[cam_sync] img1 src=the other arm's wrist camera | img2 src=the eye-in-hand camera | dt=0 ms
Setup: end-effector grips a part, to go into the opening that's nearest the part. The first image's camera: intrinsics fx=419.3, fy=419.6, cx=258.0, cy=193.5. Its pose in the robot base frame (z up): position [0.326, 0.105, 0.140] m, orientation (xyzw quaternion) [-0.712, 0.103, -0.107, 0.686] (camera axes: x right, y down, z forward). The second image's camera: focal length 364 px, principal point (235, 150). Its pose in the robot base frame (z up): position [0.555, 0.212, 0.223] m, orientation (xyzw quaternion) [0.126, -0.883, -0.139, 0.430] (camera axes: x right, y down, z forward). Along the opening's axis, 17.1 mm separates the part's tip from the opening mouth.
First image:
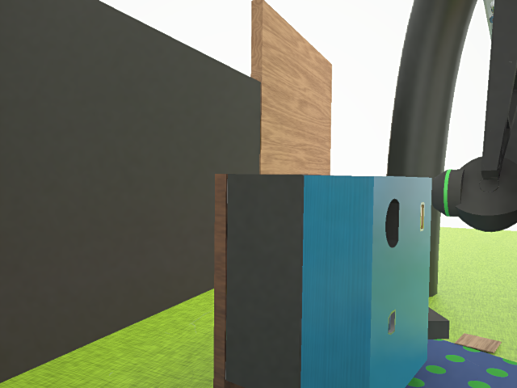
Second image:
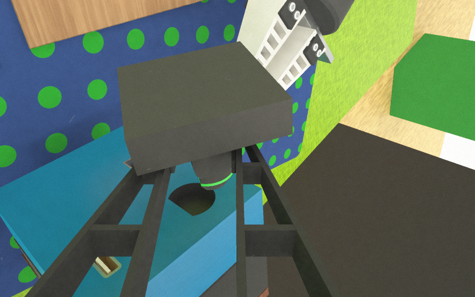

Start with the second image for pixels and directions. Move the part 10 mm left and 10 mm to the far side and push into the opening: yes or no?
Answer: No. Twist the part 30 degrees counterclockwise, as seen from its rear end. Then make that move, and push it straight in.
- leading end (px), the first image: (434, 192)
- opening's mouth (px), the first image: (393, 223)
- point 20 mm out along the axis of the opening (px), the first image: (443, 226)
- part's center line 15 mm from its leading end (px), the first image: (476, 193)
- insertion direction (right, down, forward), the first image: [-0.80, -0.03, 0.59]
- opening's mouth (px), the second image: (191, 198)
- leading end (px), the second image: (212, 179)
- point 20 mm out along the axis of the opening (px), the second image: (184, 163)
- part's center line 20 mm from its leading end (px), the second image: (204, 138)
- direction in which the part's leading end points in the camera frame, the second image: [0.10, 0.79, 0.61]
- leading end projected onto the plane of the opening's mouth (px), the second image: (216, 209)
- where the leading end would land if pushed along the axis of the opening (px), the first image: (392, 191)
